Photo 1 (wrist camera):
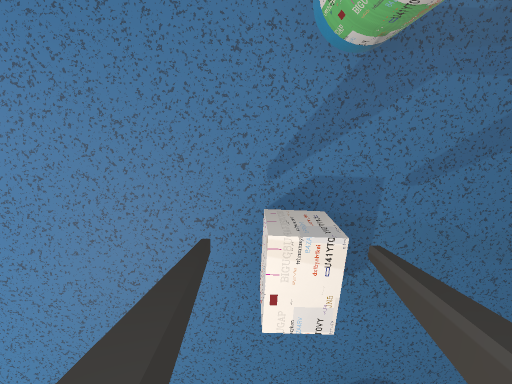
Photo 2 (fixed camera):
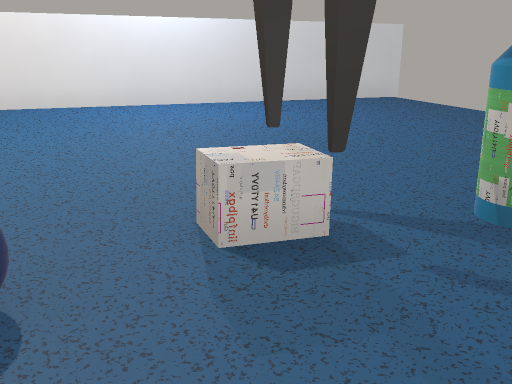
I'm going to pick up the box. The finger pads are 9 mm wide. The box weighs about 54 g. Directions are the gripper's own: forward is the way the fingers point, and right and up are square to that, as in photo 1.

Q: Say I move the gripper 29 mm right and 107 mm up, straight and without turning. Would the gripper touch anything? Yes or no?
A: No

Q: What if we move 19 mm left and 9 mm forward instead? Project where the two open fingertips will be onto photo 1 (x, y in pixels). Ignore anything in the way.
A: (183, 237) and (333, 243)

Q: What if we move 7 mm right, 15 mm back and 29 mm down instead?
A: (218, 302) and (383, 307)

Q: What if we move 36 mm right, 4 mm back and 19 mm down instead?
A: (266, 277) and (421, 282)

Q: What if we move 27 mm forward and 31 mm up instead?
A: (217, 186) and (357, 192)

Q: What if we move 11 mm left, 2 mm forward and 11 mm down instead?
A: (194, 258) and (347, 264)

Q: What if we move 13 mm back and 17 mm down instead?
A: (206, 281) and (374, 287)
